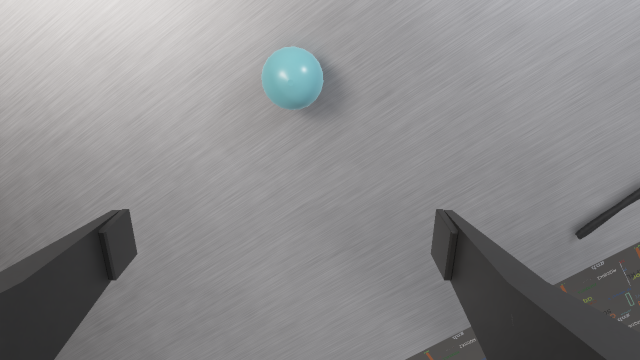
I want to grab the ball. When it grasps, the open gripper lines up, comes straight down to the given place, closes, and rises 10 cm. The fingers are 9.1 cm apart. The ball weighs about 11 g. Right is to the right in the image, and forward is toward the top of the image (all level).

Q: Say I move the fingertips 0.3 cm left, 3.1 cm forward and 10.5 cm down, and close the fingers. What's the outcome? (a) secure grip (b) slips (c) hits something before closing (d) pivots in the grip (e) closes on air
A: a
